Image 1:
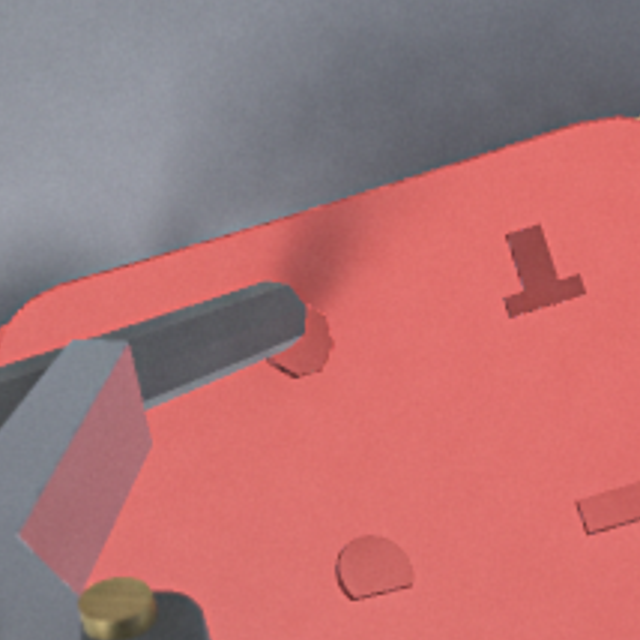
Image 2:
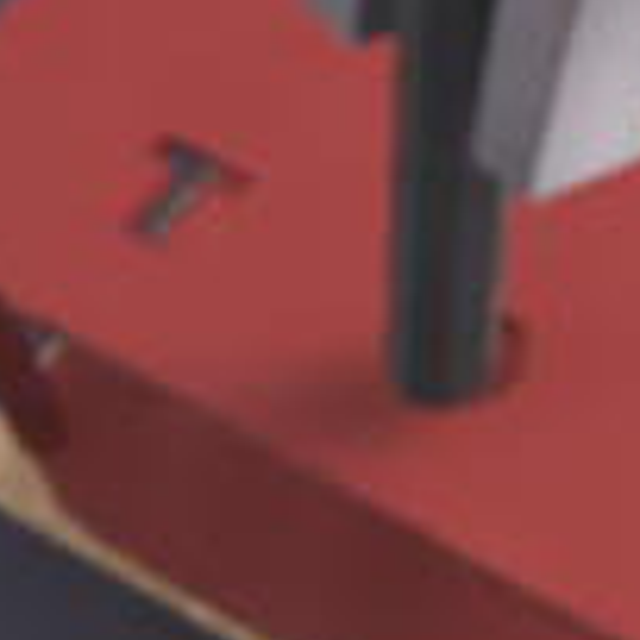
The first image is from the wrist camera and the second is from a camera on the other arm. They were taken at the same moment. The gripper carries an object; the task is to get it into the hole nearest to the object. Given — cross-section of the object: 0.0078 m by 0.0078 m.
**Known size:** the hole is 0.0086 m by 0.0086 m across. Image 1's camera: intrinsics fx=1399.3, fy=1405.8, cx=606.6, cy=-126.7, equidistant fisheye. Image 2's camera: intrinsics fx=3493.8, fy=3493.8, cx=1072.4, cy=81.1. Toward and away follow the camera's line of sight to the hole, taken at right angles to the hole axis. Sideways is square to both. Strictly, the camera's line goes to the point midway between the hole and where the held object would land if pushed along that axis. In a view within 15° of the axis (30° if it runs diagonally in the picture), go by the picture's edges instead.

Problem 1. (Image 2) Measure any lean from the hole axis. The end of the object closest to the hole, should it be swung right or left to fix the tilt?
It should be swung right.
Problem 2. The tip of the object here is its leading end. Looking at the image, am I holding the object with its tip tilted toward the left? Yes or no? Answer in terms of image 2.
Yes
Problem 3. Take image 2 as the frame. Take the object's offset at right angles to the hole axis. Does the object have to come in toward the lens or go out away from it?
out
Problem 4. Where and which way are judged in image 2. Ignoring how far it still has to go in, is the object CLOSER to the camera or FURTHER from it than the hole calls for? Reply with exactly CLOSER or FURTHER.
CLOSER
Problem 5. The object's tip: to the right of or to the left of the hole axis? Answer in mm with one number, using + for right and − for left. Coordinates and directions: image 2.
-3
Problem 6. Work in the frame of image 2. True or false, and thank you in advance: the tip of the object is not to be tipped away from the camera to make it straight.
True
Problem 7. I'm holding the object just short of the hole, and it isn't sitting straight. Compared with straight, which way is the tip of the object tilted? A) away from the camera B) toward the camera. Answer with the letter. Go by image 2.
A
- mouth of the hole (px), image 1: [296, 339]
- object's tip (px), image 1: [276, 314]
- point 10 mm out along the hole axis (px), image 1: [269, 347]
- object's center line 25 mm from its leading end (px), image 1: [161, 359]
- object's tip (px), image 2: [438, 364]
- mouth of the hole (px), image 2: [471, 357]
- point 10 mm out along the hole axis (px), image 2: [450, 287]
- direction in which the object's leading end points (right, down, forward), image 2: [-0.18, 0.54, 0.82]
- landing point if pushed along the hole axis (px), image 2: [446, 391]
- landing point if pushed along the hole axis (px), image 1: [286, 312]
